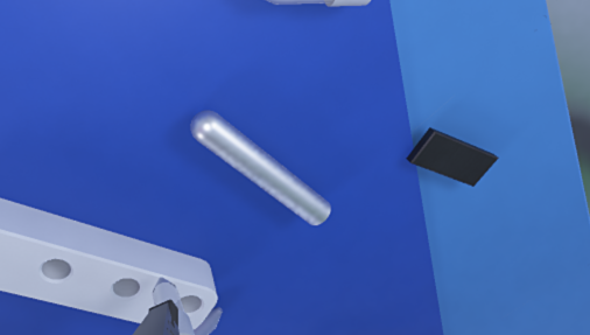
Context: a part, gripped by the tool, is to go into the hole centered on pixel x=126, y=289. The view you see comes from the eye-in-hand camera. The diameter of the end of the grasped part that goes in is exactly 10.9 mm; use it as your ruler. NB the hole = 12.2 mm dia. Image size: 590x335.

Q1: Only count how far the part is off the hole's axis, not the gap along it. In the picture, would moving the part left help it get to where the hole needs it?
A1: Yes

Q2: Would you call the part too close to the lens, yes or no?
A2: Yes

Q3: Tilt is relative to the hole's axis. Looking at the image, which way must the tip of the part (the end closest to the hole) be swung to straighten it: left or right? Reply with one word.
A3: right

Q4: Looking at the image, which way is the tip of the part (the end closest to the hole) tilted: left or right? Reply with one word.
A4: left

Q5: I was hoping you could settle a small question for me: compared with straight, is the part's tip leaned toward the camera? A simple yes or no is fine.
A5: No

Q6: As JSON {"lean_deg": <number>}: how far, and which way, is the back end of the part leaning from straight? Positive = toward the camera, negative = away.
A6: {"lean_deg": 10}

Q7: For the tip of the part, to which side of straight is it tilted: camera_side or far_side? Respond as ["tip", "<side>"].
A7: ["tip", "far_side"]
